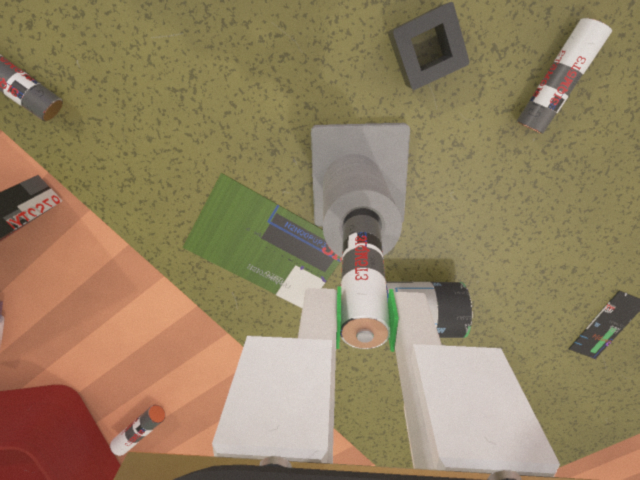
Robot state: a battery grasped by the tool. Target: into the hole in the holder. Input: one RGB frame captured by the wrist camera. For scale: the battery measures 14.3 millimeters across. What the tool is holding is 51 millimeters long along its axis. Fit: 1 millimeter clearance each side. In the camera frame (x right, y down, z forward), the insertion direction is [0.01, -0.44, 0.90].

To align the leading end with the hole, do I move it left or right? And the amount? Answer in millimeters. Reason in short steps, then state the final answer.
Leading end at (361, 229), hole at (362, 227)
Gap along the axis ≈ 10.4 mm
Pushed straight in, it lands at (359, 219)
Its miss has a component of 1.0 px left
Scale that way ≈ 2.48 px/mm
Offset = 1.0 / 2.48 = 0.4 mm
Answer: right, 0.4 mm

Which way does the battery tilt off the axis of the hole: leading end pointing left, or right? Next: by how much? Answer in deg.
right, 6 deg

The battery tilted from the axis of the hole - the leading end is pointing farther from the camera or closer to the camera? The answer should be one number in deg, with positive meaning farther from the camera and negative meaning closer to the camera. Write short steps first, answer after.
If it were straight, the battery would be seen about 25° from end-on
It's seen about 36° from end-on
Its back end leans 36 - 25 = 11° farther from the camera, so its leading end points closer to the camera
Answer: -11

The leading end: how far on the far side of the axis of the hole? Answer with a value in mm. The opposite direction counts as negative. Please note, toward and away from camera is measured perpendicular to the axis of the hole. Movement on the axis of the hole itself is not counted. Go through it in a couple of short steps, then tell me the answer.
Leading end at (361, 229), hole at (362, 227)
Gap along the axis ≈ 10.4 mm
Pushed straight in, it lands at (359, 219)
Its miss has a component of 9.0 px closer to the camera
Scale that way ≈ 2.25 px/mm
Offset = 9.0 / 2.25 = 4.0 mm
Answer: -4.0

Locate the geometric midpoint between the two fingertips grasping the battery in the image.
(363, 303)

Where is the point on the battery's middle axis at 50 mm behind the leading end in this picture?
(364, 333)

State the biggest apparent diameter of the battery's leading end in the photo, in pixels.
38 px

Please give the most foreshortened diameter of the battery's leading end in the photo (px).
30 px

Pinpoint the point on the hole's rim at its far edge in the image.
(365, 245)

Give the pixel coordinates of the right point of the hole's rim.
(382, 223)

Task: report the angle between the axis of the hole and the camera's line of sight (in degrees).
25 deg

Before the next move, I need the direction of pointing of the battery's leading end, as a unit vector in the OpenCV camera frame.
[0.06, -0.61, 0.79]

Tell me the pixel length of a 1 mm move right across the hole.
2.5

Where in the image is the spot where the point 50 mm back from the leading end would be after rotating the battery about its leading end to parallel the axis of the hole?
(377, 307)
